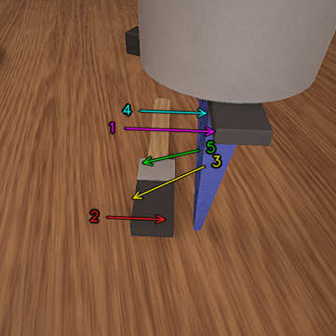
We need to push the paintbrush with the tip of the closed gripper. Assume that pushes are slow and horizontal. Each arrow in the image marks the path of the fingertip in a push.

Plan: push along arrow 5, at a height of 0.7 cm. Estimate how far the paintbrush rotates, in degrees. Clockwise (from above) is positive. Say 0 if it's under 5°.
0

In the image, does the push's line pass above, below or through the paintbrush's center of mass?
Through it

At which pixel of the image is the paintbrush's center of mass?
(158, 159)

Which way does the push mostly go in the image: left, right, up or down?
left
